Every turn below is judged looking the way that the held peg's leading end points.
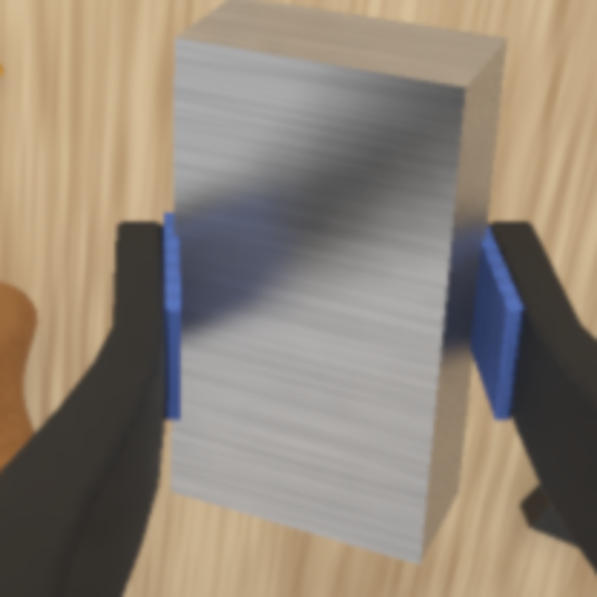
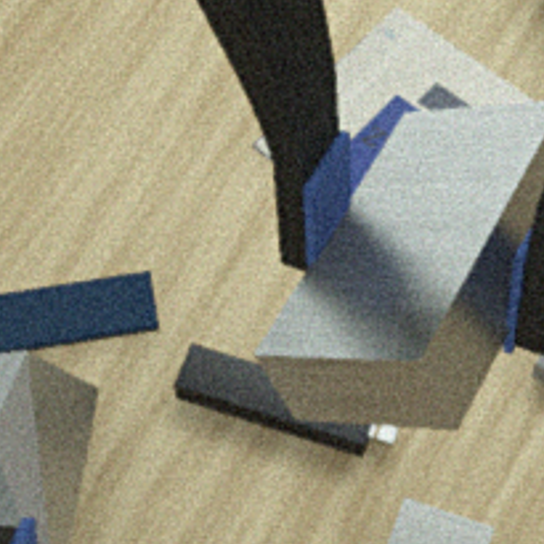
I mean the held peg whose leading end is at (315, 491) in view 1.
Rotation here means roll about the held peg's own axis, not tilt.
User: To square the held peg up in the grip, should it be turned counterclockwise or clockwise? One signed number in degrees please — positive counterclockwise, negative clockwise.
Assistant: +26
